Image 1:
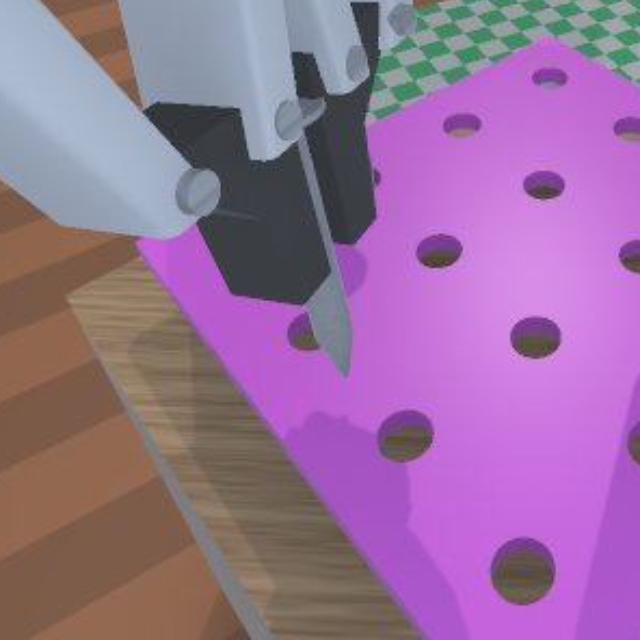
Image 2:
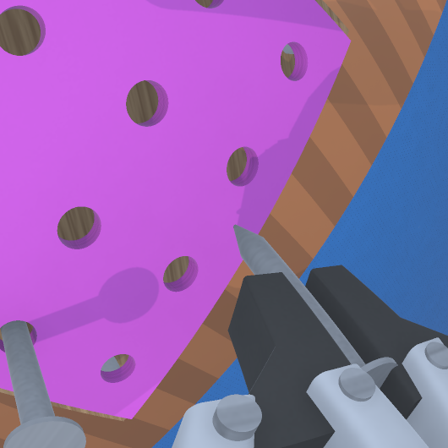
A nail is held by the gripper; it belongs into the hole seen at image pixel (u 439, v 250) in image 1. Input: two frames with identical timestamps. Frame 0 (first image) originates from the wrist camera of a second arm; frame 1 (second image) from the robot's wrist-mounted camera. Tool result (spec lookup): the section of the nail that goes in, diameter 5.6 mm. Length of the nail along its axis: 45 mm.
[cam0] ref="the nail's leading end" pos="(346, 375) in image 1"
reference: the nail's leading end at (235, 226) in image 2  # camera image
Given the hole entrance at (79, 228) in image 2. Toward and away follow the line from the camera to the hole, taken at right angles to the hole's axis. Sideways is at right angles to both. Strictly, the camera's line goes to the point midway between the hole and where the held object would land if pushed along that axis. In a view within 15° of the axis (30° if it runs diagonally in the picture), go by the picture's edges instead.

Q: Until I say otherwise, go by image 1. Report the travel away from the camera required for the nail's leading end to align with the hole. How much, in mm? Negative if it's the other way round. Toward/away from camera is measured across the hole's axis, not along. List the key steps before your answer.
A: Image 1: tip at (346, 375), hole at (439, 250)
Image 2: tip at (235, 226), hole at (79, 228)
Let g be the gap along the axis, d the offset away from image 1's camera, and s the offset to the right in image 1
s ≈ -17.8 mm
In image 1 it looks -16.5 mm out along the axis: 0.69 g + 0.72 d + 0.06 s = -16.5
In image 2 it looks 25.0 mm across the axis (right is positive): -1.0 d + 0.04 s = 25.0
Solving: g = 4.5 mm, d = -25.7 mm
Final answer: 25.7

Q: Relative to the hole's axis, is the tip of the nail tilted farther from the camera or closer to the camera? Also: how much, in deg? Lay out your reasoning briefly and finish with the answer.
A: If it were straight, the nail would be seen about 37° from end-on
It's seen about 48° from end-on
Its back end leans 48 - 37 = 11° farther from the camera, so its tip points closer to the camera
Final answer: 11° closer

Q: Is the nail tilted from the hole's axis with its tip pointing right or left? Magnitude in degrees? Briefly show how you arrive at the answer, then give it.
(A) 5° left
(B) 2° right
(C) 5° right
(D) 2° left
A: Tip at (346, 375)
10 mm back along its center line: (332, 323)
If it were straight, that would be at (336, 333)
The difference has a component of 3.0 px left
At about 7.29 px/mm, that's 3.0 / 7.29 = 0.4 mm
Its back end leans asin(0.4 / 10) = 2° that way, so its tip points right
Final answer: B
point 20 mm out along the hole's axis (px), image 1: (429, 166)
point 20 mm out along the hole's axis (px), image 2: (117, 278)
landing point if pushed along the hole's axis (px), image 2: (222, 218)
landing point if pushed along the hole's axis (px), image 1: (350, 393)

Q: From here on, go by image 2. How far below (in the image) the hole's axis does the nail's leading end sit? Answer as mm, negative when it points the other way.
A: -19.1

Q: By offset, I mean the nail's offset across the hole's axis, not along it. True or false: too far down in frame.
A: False
